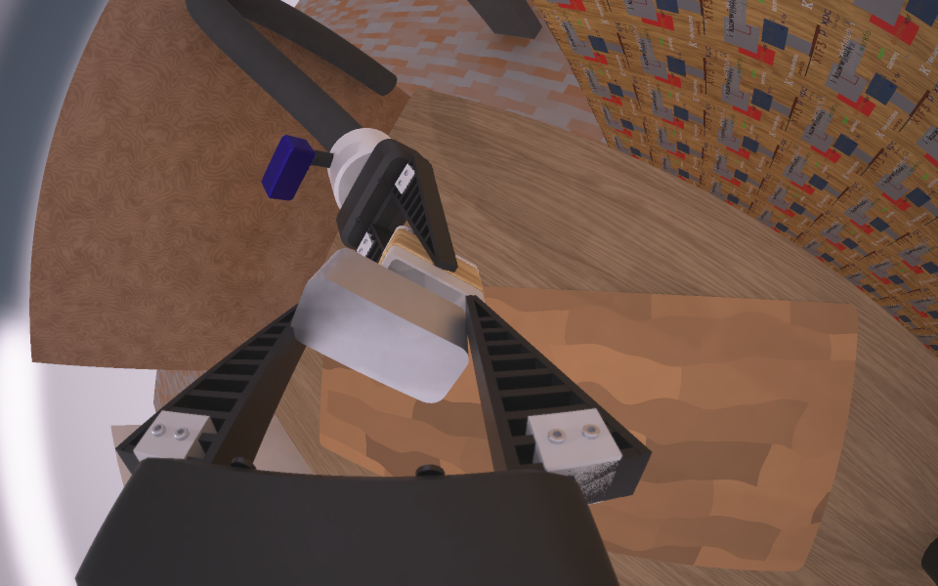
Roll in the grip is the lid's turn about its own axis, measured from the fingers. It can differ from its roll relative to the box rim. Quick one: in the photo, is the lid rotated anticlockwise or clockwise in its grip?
It's rotated clockwise in its grip.
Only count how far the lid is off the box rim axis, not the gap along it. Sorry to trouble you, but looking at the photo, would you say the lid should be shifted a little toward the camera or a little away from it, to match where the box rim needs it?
away
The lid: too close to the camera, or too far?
Too close
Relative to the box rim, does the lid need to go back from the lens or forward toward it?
Back from the lens, 6 mm.
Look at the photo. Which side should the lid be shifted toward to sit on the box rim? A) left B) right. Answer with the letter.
B
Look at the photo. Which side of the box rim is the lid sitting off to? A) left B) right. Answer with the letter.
A
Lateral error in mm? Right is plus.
-16 mm
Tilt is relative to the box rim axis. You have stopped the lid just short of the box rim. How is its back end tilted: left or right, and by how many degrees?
Left, 2°
